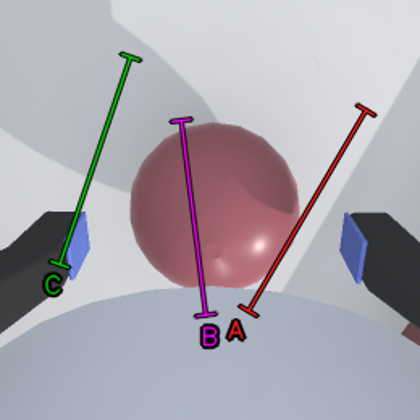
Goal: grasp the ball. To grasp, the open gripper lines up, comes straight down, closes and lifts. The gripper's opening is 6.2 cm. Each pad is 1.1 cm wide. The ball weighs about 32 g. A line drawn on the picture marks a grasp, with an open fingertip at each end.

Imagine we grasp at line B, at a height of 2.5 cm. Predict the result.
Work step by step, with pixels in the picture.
Open fingertips: (181, 120) and (205, 314)
Way in: clear.
The fingers overlap it by 2.2 cm from their tips.
Width at the pads: 4.6 cm
Once gripped, the pads press on it about 10° from head-on.
Weight: about 32 g
Center of mass: (213, 207), 0.6 cm horizontally from the middle of where it's gripped
The pads can hold that.
Answer: It's held firmly, and lifts cleanly.
